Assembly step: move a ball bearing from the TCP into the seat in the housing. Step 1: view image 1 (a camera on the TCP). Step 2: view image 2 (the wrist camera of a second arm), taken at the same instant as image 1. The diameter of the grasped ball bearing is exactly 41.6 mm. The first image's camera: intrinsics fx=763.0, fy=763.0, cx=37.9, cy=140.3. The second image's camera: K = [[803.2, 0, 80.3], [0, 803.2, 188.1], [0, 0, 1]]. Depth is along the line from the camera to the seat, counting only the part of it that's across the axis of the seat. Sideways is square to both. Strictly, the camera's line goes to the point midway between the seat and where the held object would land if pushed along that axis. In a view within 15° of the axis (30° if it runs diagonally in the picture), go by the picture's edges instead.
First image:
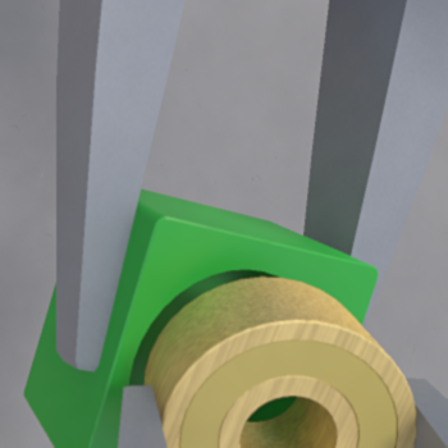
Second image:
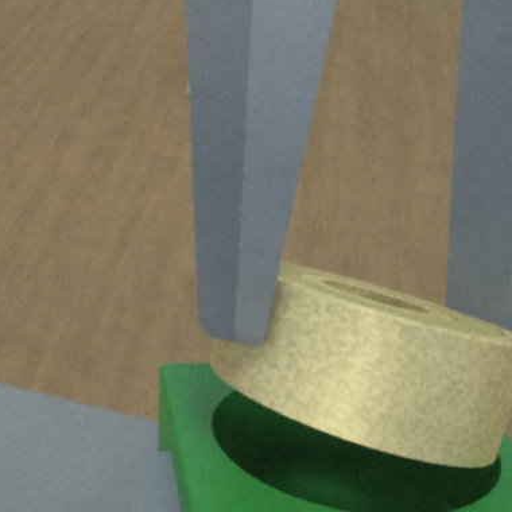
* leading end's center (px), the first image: (258,383)
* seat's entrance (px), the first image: (230,376)
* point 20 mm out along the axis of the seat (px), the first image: (295,430)
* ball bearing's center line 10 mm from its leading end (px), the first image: (275,415)
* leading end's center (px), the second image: (345,402)
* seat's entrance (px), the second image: (348,434)
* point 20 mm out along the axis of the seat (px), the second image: (358,310)
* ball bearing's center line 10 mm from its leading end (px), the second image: (363,338)
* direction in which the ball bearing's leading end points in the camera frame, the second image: [-0.25, 0.97, 0.05]
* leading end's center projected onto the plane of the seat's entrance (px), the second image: (342,439)
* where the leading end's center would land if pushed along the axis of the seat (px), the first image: (239,369)

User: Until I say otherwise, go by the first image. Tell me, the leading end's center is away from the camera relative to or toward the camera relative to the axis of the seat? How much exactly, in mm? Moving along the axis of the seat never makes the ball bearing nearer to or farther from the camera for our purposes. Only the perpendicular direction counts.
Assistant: 0.7 mm away

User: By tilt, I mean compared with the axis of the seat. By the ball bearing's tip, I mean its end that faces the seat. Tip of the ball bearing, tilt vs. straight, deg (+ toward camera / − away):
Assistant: -9.9°

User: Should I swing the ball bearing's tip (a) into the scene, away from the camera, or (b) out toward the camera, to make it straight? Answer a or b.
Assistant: b

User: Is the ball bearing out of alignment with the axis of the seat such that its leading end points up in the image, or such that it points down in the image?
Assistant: up

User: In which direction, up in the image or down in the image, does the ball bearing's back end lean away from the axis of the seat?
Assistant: down
